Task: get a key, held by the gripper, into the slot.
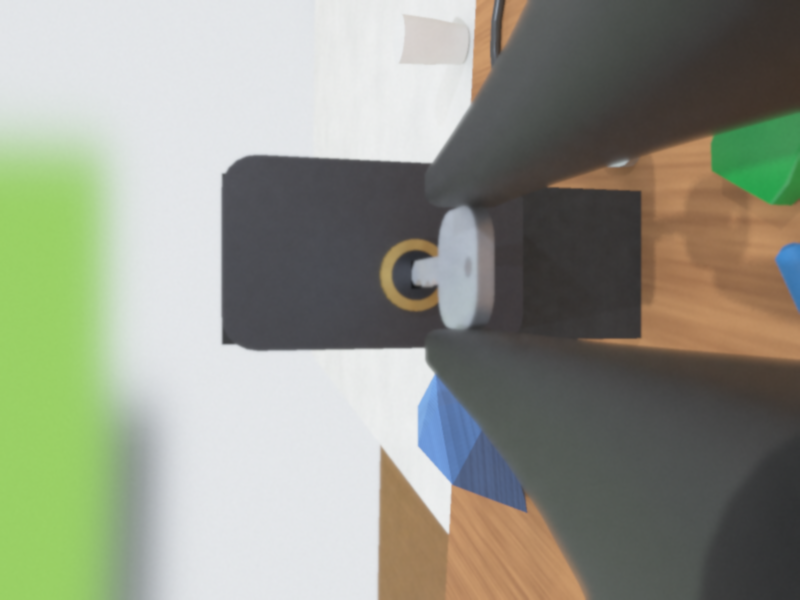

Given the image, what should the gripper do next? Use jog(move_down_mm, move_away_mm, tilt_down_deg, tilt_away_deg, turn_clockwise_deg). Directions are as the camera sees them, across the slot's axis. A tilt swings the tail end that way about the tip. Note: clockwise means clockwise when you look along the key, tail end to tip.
jog(0.0, 0.0, 0, 0, 0)
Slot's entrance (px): (416, 275)
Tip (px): (416, 275)
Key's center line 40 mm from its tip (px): (473, 267)
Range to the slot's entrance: 16.9 cm
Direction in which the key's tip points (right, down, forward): [-0.24, 0.00, 0.97]
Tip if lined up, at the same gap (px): (416, 275)
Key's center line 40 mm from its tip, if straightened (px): (473, 267)
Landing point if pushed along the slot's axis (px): (416, 275)
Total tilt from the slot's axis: 0.0 degrees
